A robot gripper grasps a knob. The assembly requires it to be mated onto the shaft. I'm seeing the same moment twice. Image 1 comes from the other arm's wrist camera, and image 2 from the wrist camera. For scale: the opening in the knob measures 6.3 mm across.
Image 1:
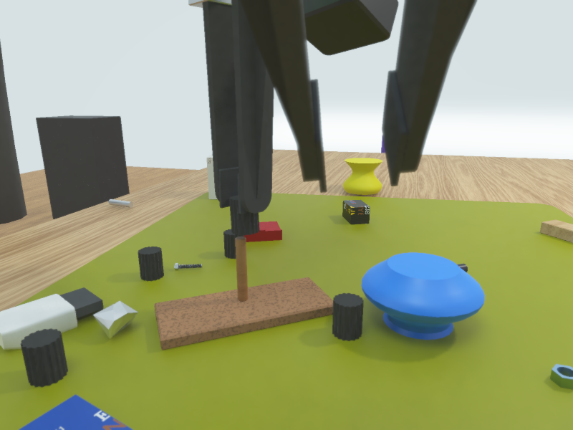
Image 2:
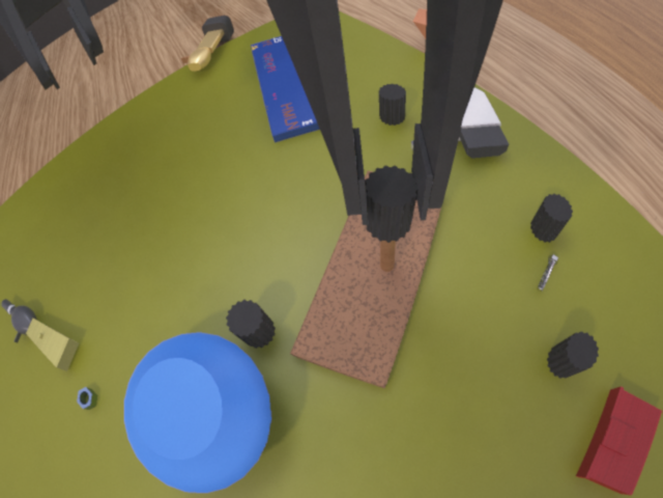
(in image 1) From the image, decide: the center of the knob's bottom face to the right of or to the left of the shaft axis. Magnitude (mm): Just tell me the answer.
right, 3.0 mm
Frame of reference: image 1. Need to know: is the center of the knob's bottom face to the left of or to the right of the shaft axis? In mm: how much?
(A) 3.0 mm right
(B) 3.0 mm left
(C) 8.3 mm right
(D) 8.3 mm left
A
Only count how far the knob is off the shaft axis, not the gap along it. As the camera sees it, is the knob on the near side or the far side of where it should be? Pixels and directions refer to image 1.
the far side
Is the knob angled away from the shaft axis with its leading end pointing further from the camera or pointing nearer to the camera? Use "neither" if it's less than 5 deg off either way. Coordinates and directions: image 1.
neither
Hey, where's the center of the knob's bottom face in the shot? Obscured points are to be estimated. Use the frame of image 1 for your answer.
(245, 231)
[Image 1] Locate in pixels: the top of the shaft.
(240, 237)
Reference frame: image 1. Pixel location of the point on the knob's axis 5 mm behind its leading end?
(245, 222)
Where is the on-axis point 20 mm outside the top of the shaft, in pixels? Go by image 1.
(239, 202)
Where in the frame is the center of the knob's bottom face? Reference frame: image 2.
(388, 222)
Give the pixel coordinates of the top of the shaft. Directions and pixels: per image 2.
(388, 218)
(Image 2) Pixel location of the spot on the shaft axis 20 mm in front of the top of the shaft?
(388, 181)
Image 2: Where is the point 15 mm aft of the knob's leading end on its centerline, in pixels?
(390, 194)
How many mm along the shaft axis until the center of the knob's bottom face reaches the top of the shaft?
3.0 mm
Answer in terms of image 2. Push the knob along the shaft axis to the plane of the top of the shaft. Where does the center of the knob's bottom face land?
(387, 226)
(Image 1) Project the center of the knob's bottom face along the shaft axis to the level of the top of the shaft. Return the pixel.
(245, 236)
